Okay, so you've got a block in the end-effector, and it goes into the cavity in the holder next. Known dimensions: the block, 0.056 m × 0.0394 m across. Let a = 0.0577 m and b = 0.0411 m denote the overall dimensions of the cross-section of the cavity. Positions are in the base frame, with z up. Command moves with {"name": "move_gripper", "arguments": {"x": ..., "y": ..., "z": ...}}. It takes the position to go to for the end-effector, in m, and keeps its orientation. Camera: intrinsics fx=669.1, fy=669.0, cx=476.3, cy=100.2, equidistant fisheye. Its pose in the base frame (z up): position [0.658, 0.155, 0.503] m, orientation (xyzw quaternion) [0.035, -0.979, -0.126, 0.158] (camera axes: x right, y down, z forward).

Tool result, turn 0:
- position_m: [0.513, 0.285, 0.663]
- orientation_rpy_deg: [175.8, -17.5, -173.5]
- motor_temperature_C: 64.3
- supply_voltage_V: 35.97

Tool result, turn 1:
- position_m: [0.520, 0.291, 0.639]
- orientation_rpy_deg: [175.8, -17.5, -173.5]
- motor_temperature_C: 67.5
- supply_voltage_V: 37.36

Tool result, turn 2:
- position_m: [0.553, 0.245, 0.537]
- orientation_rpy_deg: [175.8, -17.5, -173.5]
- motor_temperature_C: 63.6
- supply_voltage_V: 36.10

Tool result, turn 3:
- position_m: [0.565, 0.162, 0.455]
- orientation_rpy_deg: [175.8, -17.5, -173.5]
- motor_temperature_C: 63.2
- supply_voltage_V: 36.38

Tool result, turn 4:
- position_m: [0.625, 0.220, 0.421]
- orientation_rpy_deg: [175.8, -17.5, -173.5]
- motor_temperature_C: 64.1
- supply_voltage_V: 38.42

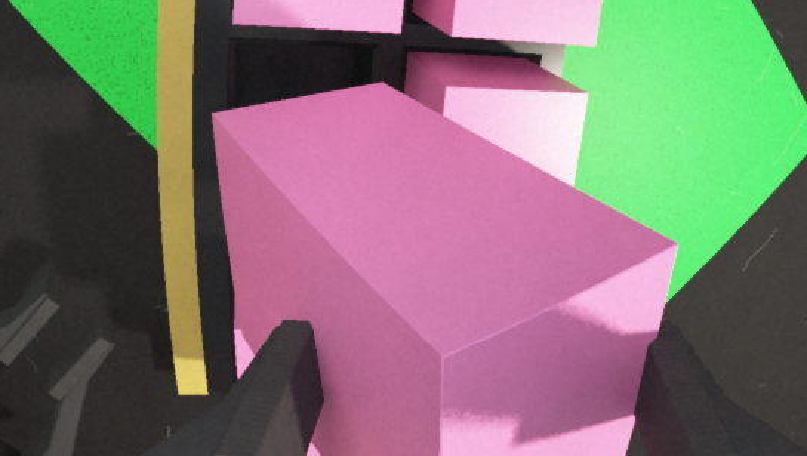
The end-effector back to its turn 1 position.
{"name": "move_gripper", "arguments": {"x": 0.520, "y": 0.291, "z": 0.639}}

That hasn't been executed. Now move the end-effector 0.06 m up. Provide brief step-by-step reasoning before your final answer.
Now at [0.625, 0.220, 0.421]
Move by [0.000, 0.000, 0.060]
x: 0.625 + 0.000 = 0.625
y: 0.220 + 0.000 = 0.220
z: 0.421 + 0.060 = 0.481
So: {"name": "move_gripper", "arguments": {"x": 0.625, "y": 0.220, "z": 0.481}}
